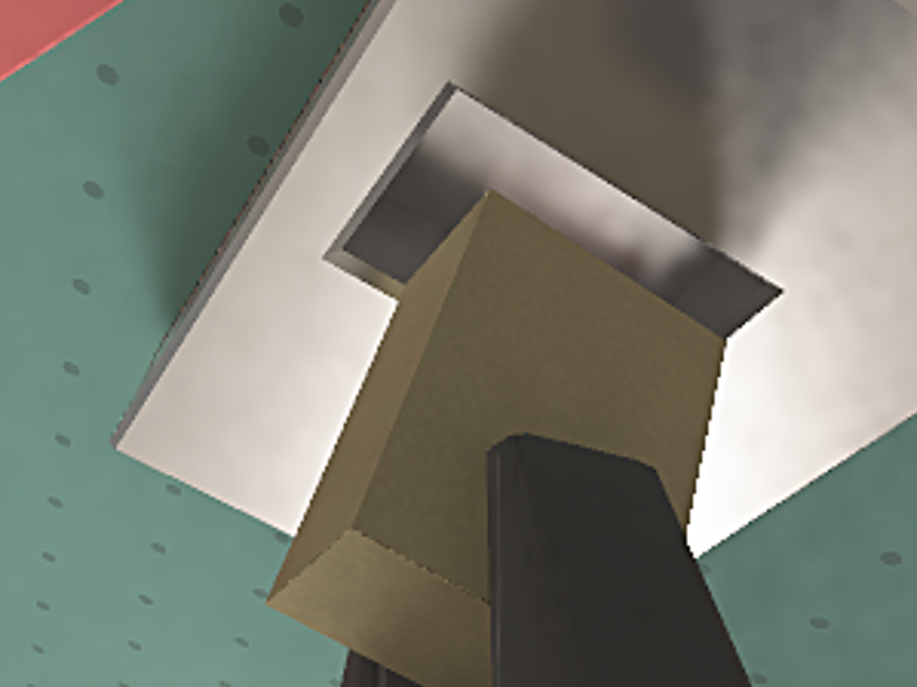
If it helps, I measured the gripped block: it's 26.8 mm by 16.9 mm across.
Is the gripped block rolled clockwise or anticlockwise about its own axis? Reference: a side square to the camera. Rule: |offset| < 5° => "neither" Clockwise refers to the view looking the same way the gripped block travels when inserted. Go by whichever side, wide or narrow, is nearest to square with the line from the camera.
Clockwise
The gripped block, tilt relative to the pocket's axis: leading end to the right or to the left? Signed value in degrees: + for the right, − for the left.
3
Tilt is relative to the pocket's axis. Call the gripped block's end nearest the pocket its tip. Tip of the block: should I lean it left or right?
Left.
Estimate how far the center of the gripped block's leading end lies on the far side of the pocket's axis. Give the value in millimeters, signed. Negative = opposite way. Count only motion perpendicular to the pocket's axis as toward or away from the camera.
0.3
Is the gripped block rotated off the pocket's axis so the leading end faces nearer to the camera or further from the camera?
Nearer
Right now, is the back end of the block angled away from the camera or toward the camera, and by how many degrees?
Away from the camera, 2 degrees
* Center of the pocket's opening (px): (545, 274)
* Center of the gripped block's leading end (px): (563, 311)
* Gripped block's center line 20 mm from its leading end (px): (509, 475)
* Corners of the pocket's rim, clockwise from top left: (453, 98), (766, 291), (618, 415), (337, 257)
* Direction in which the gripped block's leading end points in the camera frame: [0.25, -0.74, 0.62]
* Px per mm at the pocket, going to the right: 10.2
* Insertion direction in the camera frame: [0.19, -0.73, 0.65]
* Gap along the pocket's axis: 4.1 mm
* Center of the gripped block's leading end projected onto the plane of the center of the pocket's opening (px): (570, 282)
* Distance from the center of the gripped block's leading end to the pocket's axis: 2.6 mm
